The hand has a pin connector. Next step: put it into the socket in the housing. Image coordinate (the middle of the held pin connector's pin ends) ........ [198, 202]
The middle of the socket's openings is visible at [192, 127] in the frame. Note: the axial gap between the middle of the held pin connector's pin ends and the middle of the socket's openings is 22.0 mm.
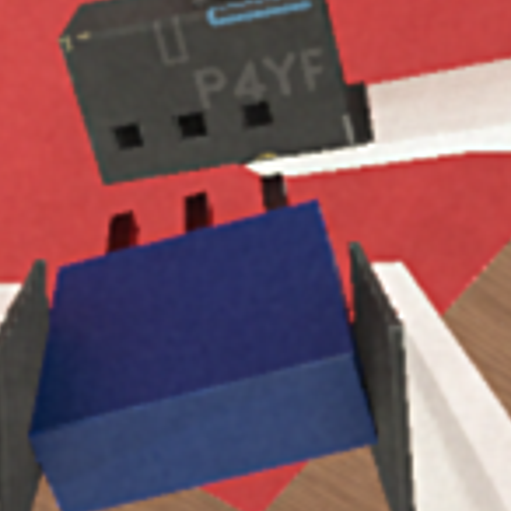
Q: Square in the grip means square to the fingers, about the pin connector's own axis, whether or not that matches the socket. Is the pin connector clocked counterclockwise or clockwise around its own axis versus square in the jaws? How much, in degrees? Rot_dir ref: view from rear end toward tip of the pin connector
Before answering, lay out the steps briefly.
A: Across its tip, its midline runs from [113, 225] to [285, 180]
Square in the fingers, that would run from [109, 207] to [288, 197]
So it's rolled about 13° counterclockwise
=> Counterclockwise, 13 degrees

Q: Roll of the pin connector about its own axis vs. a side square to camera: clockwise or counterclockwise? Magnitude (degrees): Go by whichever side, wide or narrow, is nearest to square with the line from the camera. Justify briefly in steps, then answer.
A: Across its tip, its midline runs from [113, 225] to [285, 180]
Square to the camera, that would run from [109, 205] to [288, 200]
So it's rolled about 16° counterclockwise
=> Counterclockwise, 16 degrees

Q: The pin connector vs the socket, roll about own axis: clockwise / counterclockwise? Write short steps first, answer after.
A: Across its tip, its midline runs from [113, 225] to [285, 180]
Matched to the socket, that would run from [112, 222] to [285, 183]
So it's rolled about 2° counterclockwise
=> Counterclockwise

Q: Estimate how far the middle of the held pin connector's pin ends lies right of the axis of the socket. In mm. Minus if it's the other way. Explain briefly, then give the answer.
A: Tip at [198, 202], socket at [192, 127]
Gap along the axis ≈ 22.0 mm
Pushed straight in, it lands at [212, 130]
Its miss has a component of 20.5 px right
Scale that way ≈ 5.63 px/mm
Offset = 20.5 / 5.63 = 3.6 mm
=> 3.6

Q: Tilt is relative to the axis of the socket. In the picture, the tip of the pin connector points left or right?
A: left

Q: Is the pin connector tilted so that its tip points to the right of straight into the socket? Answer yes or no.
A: no
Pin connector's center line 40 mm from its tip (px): [203, 421]
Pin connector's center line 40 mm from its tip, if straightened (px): [159, 412]
